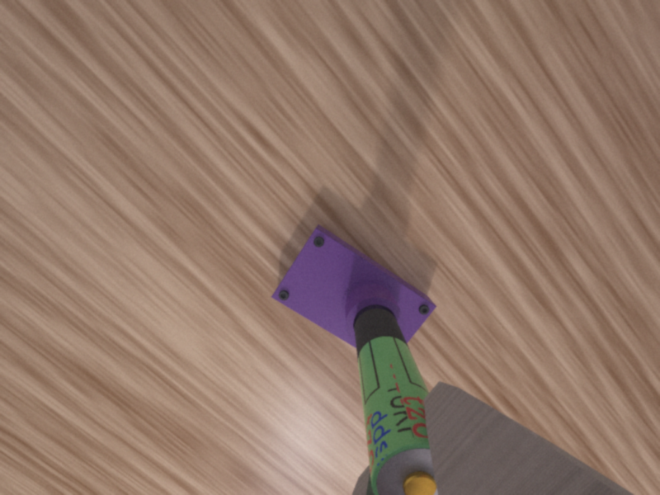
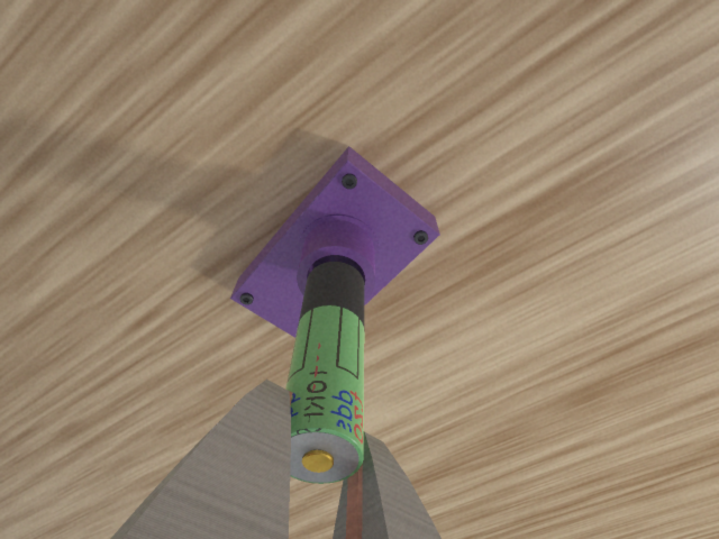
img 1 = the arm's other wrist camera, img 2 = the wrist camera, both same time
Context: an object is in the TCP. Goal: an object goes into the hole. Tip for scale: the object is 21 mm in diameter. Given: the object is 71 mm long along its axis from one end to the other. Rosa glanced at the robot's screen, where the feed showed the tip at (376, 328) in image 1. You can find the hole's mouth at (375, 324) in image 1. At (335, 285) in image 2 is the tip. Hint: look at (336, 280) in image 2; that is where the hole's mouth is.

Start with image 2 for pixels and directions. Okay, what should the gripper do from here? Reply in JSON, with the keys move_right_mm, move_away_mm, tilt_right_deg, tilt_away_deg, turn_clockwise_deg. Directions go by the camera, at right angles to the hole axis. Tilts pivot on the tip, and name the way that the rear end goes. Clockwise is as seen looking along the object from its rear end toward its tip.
{"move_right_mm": 0.0, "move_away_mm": 0.0, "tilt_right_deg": 0, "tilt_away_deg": 0, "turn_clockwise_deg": 0}
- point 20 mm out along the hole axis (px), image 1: (381, 347)
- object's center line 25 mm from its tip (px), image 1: (384, 360)
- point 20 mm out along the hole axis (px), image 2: (332, 314)
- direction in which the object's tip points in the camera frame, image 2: [0.01, -0.54, 0.84]
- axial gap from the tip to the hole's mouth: 3.5 mm
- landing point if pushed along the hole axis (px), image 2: (336, 280)
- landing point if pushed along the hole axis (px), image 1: (375, 324)
